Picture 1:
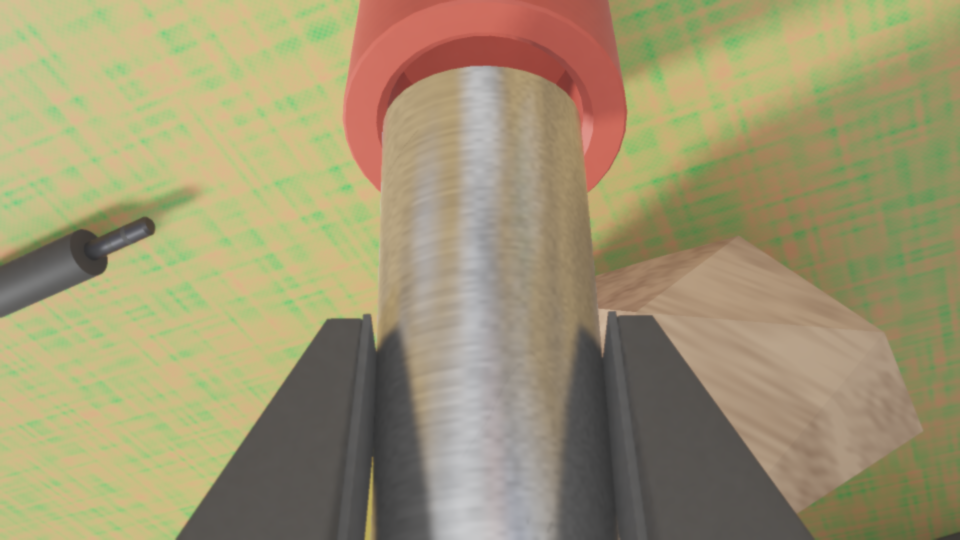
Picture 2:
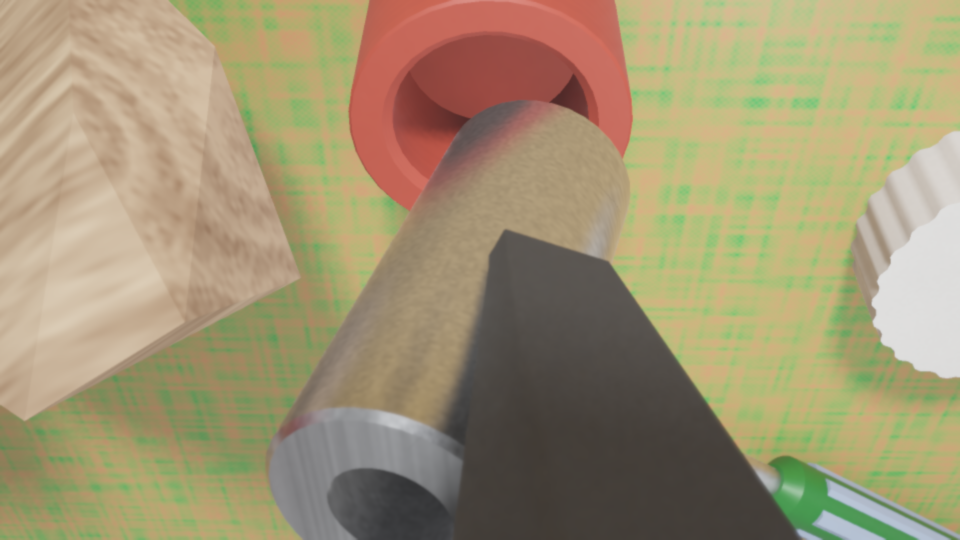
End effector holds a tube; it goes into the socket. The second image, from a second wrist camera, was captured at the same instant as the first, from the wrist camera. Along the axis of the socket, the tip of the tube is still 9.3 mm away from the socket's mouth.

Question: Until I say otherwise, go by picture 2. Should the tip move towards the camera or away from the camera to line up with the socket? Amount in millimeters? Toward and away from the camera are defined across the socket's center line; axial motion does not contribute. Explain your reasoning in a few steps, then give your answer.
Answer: Picture 2: tip at x=536, y=185, socket at x=490, y=127
Picture 1: tip at x=482, y=131, socket at x=484, y=127
Let g be the gap along the axis, d the offset away from picture 2's camera, and s the offset to the right in picture 2
s ≈ 5.9 mm
In picture 2 it looks 7.1 mm out along the axis: 0.58 g + 0.82 d - 0.03 s = 7.1
In picture 1 it looks 0.5 mm out along the axis: 0.6 g - 0.33 d - 0.73 s = 0.5
Solving: g = 9.3 mm, d = 2.3 mm
So: 2.3 mm towards
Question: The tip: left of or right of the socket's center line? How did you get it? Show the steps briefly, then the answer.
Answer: Tip at x=536, y=185, socket at x=490, y=127
Gap along the axis ≈ 9.3 mm
Pushed straight in, it lands at x=534, y=141
Its miss has a component of 44.3 px right
Scale that way ≈ 7.56 px/mm
Offset = 44.3 / 7.56 = 5.9 mm
So: right
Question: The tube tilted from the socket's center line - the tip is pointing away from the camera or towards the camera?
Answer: away
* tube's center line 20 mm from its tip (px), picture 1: x=486, y=277
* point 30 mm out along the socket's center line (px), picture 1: x=486, y=292
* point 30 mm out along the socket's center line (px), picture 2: x=487, y=287
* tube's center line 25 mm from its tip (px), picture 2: x=481, y=308
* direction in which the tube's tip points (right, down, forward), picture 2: [0.28, -0.59, 0.76]
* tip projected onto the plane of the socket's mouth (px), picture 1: x=481, y=87
